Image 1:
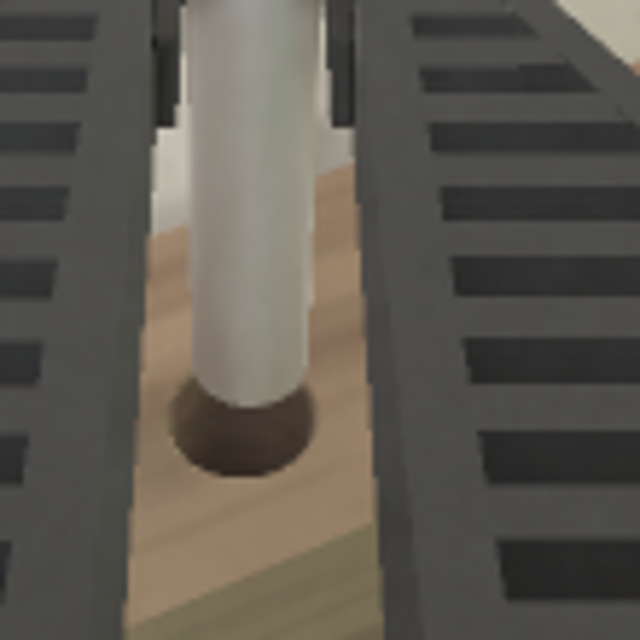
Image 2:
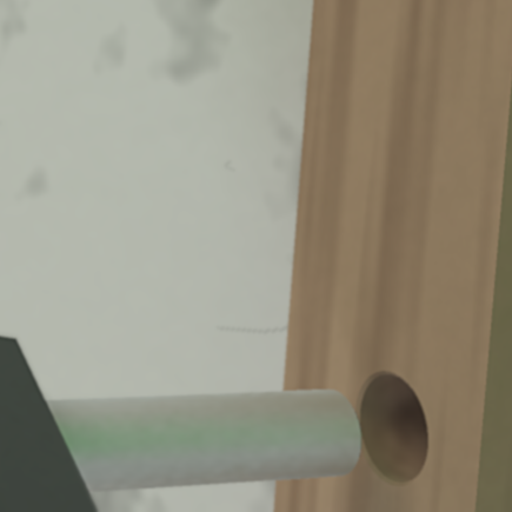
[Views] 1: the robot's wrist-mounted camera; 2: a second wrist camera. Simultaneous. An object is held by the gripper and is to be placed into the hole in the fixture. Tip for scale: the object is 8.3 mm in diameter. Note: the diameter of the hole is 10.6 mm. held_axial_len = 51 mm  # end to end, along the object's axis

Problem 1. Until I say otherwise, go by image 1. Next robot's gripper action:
It's lined up and straight, so push it straight in.

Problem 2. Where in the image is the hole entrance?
[241, 415]

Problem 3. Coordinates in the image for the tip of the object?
[249, 363]

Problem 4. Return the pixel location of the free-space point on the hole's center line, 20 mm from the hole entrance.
[240, 234]

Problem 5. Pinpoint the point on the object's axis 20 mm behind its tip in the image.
[251, 171]

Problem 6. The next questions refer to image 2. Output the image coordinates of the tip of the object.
[337, 432]

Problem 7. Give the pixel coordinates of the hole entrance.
[390, 427]

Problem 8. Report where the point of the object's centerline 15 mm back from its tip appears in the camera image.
[205, 438]

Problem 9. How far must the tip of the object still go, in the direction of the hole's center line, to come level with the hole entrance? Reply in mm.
7 mm

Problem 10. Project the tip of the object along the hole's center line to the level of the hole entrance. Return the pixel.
[396, 428]

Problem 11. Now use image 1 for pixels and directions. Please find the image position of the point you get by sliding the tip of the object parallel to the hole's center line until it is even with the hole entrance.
[249, 423]
